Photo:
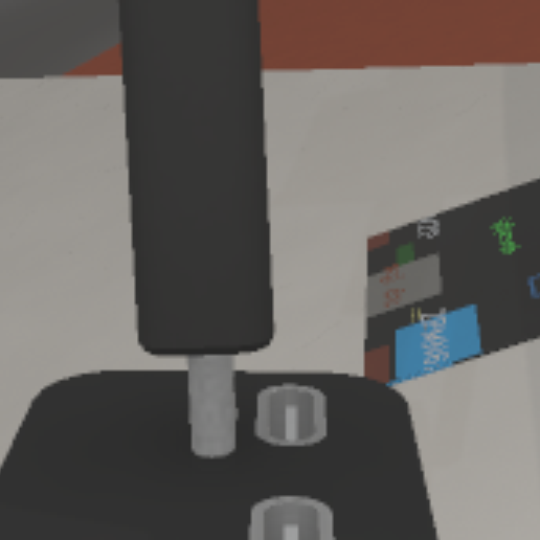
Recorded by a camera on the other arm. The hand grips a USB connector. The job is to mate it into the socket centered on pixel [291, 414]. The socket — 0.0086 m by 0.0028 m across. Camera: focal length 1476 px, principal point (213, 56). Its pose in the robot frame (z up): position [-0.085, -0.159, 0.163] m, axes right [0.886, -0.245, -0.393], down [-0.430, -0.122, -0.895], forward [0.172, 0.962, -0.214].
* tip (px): (215, 433)
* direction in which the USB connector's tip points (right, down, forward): [0.05, 0.99, 0.11]
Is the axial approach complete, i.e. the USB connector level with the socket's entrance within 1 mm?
yes
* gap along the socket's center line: 0 mm
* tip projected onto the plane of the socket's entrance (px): (215, 437)
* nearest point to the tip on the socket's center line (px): (291, 410)
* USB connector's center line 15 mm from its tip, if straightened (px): (213, 185)
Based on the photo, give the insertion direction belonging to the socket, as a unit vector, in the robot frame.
[-0.40, 0.00, -0.92]
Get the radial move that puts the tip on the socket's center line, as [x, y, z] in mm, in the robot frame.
[5.0, 2.4, -2.2]
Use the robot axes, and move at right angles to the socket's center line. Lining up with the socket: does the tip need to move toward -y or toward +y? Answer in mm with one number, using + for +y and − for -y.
2
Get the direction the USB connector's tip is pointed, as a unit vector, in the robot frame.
[-0.36, -0.03, -0.93]
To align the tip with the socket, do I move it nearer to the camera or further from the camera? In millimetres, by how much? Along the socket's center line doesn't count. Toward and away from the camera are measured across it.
further, 4 mm
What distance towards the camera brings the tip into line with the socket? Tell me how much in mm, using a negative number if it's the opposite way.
-4
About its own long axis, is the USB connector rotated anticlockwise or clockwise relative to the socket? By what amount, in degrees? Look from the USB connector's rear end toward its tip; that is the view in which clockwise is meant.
anticlockwise, 1.6 deg
